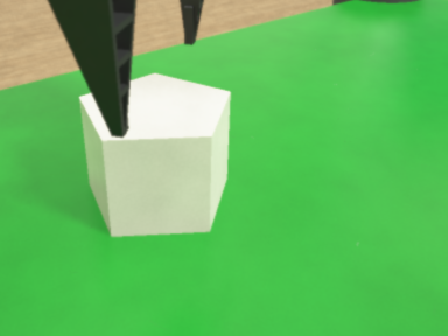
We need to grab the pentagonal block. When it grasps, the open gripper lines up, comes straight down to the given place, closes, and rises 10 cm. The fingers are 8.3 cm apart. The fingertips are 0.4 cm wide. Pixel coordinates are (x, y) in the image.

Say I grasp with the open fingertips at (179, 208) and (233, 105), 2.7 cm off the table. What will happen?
It's held firmly, and lifts cleanly.
